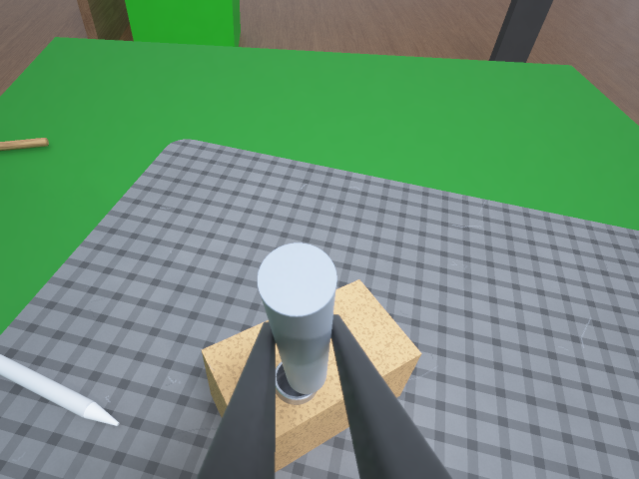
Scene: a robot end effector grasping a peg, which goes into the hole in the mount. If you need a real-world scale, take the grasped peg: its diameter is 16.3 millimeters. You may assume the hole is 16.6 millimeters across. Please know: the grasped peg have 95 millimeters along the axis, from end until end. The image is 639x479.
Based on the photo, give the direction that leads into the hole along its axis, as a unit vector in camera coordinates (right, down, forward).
[-0.08, 0.69, 0.72]
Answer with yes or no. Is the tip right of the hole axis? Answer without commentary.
yes
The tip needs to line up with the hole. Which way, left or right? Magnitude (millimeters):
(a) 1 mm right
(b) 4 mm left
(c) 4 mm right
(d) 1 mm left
b
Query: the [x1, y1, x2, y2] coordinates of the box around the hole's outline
[276, 358, 316, 396]
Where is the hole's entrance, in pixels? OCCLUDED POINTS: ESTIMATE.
(296, 376)
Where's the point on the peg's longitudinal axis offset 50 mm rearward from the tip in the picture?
(303, 338)
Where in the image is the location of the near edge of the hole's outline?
(293, 396)
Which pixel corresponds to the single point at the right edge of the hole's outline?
(316, 379)
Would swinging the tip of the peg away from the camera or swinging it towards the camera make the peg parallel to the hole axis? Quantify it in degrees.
towards, 16 degrees
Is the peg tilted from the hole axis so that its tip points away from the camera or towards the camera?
away
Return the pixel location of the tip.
(306, 373)
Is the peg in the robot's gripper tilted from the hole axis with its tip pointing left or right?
right
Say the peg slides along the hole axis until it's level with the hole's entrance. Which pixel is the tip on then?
(305, 379)
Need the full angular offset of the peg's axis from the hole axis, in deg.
16 degrees
